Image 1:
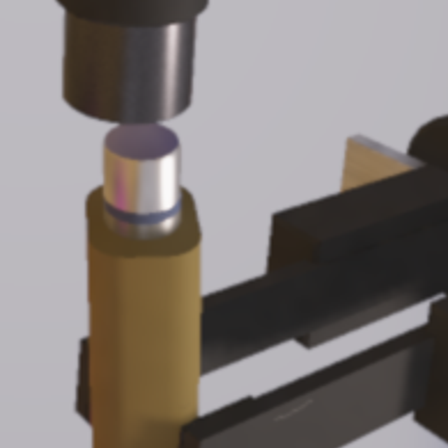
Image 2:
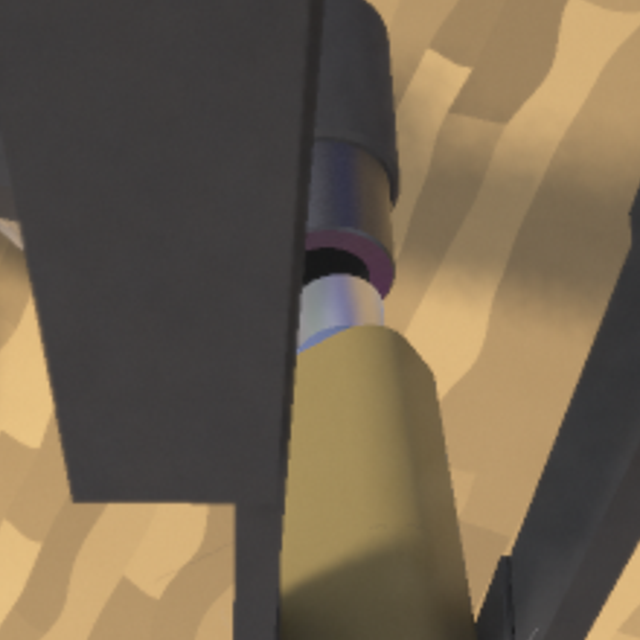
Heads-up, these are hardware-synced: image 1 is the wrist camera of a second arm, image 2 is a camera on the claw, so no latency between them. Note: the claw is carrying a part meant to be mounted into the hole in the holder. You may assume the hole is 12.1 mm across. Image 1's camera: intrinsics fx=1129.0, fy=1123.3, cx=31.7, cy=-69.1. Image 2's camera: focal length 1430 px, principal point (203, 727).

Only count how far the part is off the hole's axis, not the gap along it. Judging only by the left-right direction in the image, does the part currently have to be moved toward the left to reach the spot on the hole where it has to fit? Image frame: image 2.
Yes
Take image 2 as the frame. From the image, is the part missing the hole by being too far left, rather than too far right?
No
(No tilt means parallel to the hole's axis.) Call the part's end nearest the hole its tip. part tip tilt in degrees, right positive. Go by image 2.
-3
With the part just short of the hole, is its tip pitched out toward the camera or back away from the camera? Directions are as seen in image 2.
Back away from the camera
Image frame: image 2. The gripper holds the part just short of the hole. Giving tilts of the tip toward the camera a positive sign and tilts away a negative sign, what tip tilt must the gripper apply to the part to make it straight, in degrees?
+5°
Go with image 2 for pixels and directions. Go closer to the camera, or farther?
Farther.
